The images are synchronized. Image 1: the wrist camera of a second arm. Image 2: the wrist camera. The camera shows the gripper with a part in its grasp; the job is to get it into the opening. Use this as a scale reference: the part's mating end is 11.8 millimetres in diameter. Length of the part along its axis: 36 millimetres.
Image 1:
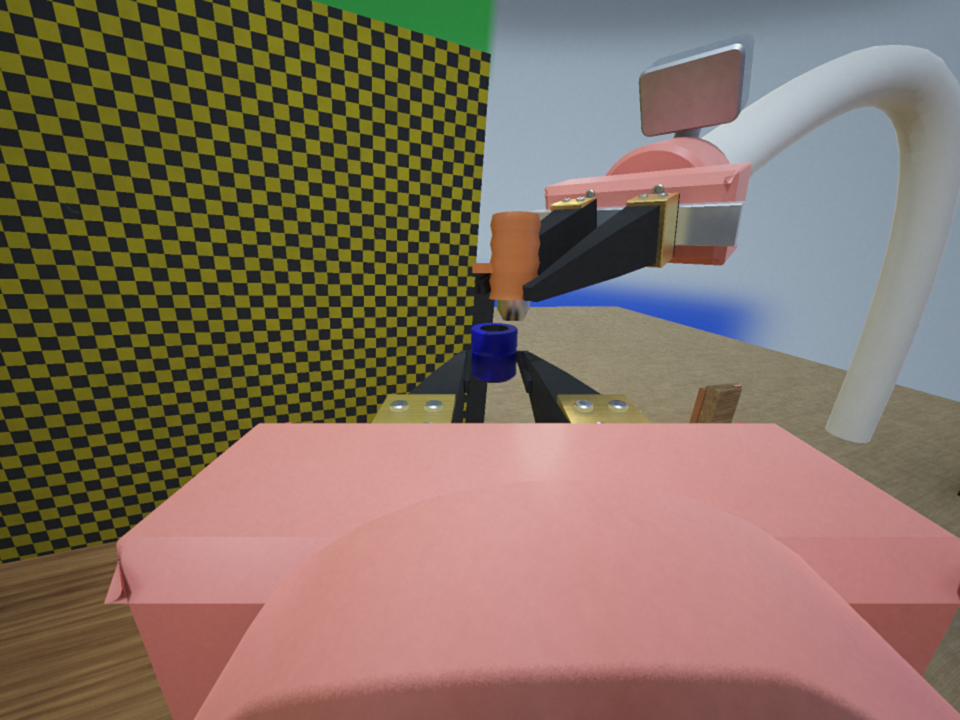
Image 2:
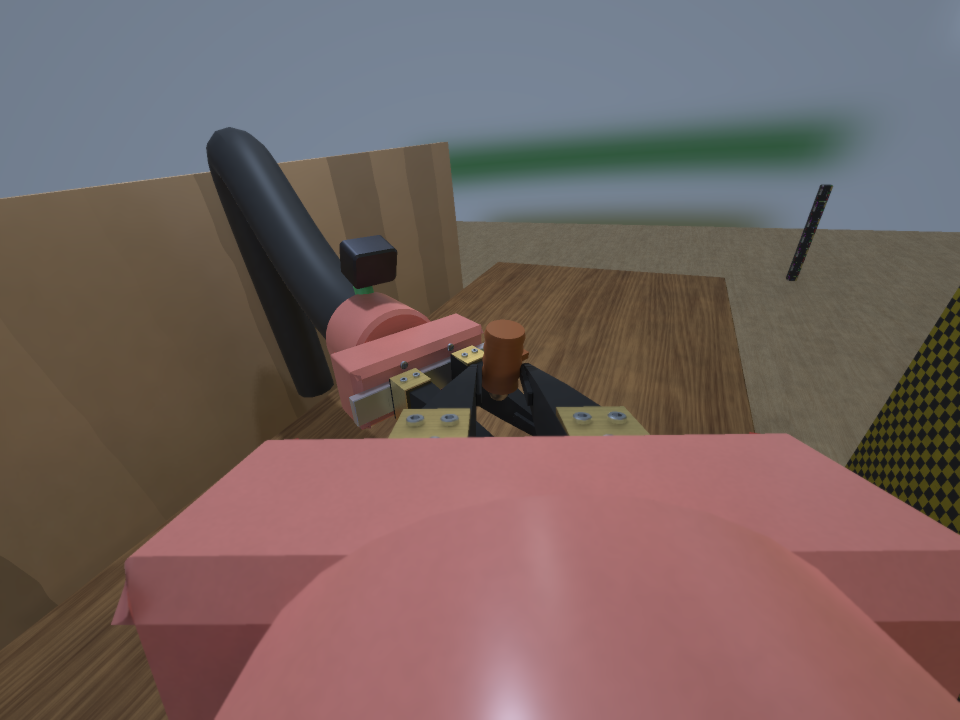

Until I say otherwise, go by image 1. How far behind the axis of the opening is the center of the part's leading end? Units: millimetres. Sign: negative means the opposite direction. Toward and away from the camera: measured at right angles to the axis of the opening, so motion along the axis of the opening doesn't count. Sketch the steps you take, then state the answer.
Image 1: tip at (513, 320), opening at (494, 328)
Image 2: tip at (498, 395), opening at (564, 448)
Let g be the gap along the axis, d the offset away from image 1's camera, and s the offset to the right in image 1
s ≈ 7.6 mm
In image 1 it looks 2.9 mm out along the axis: 0.97 g + 0.24 d - 0.01 s = 2.9
In image 2 it looks -32.9 mm across the axis (right is positive): 0.8 d - 0.6 s = -32.9
Solving: g = 11.8 mm, d = -35.4 mm
=> -35.4
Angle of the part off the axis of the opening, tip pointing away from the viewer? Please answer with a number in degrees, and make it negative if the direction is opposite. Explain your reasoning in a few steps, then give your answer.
If it were straight, the part would be seen about 77° from end-on
It's seen about 84° from end-on
Its tail end leans 84 - 77 = 7° away from the viewer, so its tip points toward the viewer
=> -7
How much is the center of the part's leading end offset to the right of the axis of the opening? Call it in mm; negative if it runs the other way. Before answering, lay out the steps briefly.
Tip at (513, 320), opening at (494, 328)
Gap along the axis ≈ 12.0 mm
Pushed straight in, it lands at (512, 351)
Its miss has a component of 18.0 px to the right
Scale that way ≈ 2.38 px/mm
Offset = 18.0 / 2.38 = 7.6 mm
=> 7.6
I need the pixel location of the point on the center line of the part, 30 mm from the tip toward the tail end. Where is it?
(515, 233)
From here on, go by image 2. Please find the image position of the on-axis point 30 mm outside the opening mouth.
(571, 390)
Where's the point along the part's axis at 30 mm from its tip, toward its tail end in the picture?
(504, 341)
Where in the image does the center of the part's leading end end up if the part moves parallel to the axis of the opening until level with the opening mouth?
(498, 415)
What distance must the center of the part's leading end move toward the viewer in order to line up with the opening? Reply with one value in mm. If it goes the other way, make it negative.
19.3
